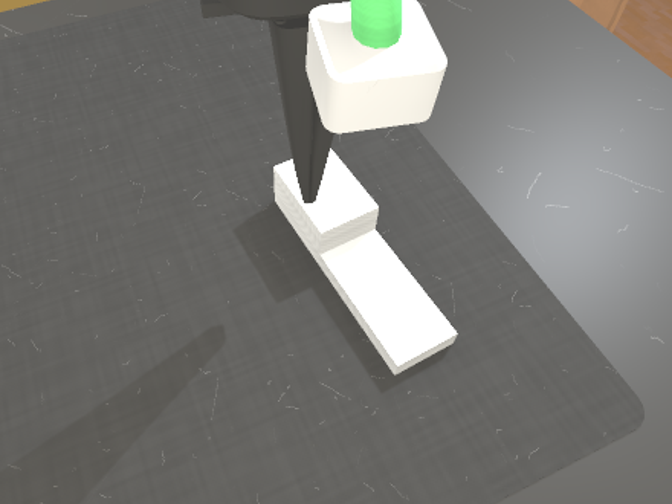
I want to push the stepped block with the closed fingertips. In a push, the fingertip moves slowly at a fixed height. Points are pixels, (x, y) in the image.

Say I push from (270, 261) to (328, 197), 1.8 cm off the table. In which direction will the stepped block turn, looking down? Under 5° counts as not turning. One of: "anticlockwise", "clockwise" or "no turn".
clockwise
